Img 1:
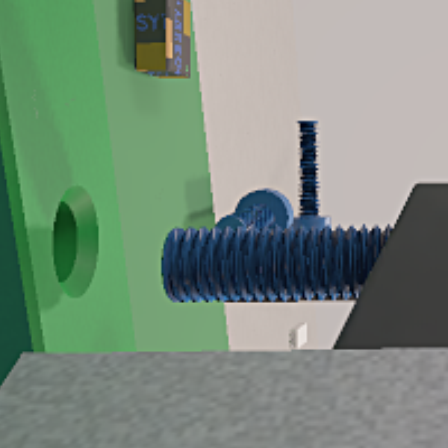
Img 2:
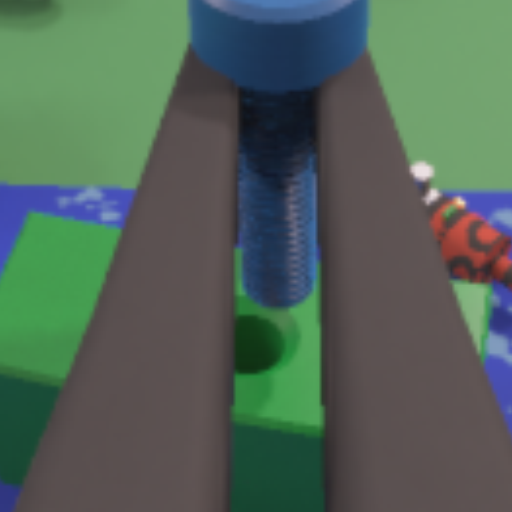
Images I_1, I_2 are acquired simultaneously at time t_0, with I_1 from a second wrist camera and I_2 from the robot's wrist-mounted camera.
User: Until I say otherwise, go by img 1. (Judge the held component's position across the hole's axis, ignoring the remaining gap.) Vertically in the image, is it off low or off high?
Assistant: Low
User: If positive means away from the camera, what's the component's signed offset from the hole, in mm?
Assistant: +2.7 mm
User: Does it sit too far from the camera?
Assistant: Yes.
